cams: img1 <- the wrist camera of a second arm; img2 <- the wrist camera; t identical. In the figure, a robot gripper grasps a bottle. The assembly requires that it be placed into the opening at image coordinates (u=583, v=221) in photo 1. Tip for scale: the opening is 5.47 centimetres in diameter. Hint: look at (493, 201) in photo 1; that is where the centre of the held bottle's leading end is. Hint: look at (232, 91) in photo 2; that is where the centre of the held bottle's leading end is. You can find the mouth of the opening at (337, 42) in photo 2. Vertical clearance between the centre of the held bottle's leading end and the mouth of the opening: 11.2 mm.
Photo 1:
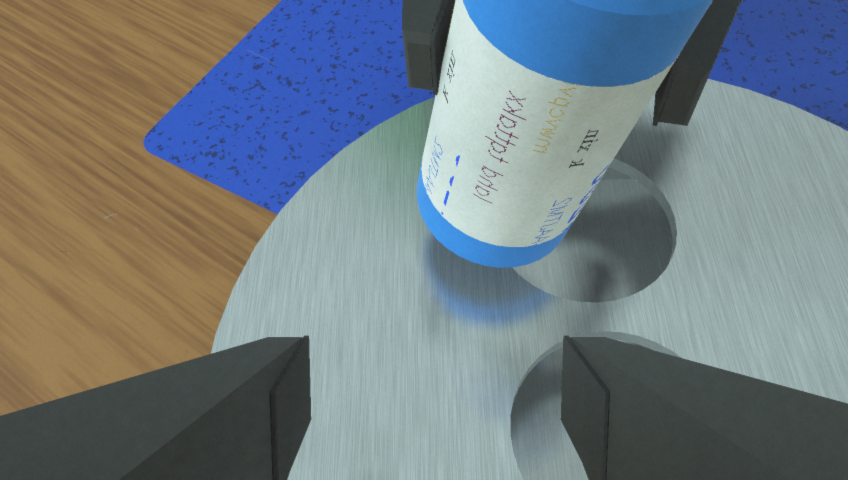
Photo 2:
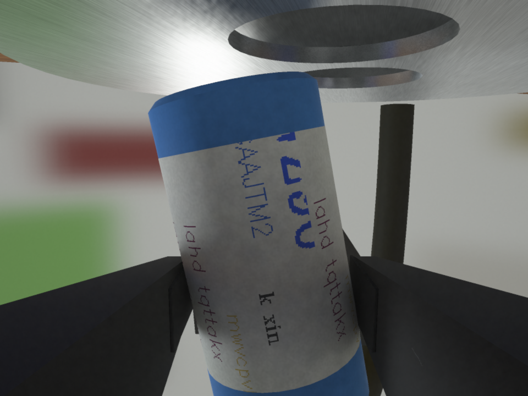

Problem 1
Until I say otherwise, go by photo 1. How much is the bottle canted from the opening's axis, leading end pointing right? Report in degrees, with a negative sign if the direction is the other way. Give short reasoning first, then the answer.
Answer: Leading end at (493, 201)
50 mm back along its center line: (541, 81)
If it were straight, that would be at (500, 72)
The difference has a component of 42.1 px right
At about 4.43 px/mm, that's 42.1 / 4.43 = 9.5 mm
Its tail end leans asin(9.5 / 50) = 11° that way, so its leading end points left
=> -11
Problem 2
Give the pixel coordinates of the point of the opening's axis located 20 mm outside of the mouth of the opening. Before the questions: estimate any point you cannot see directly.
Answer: (594, 181)
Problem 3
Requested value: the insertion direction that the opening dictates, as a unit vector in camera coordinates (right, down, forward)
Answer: [0.06, 0.54, 0.84]
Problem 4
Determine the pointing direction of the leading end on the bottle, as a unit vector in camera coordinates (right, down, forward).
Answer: [-0.13, 0.49, 0.86]
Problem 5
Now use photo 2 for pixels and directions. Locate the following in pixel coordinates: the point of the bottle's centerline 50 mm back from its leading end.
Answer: (267, 267)
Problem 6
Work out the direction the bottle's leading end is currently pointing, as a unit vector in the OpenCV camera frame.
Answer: [-0.19, -0.97, -0.15]
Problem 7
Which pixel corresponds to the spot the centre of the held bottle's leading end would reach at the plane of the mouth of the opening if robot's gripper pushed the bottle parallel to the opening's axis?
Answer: (231, 47)
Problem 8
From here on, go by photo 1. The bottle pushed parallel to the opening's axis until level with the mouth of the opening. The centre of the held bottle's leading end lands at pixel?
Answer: (491, 222)
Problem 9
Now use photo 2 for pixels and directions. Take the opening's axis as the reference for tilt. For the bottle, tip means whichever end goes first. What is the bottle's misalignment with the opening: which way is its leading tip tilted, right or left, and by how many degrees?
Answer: Left, 11 degrees
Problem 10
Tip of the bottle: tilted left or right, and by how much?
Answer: Left by 11°
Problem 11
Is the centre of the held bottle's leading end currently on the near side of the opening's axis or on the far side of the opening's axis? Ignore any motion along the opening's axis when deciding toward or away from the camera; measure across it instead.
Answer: far side
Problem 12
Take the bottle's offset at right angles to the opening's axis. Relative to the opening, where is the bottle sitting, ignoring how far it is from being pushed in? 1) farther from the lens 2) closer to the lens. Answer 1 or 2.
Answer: 1
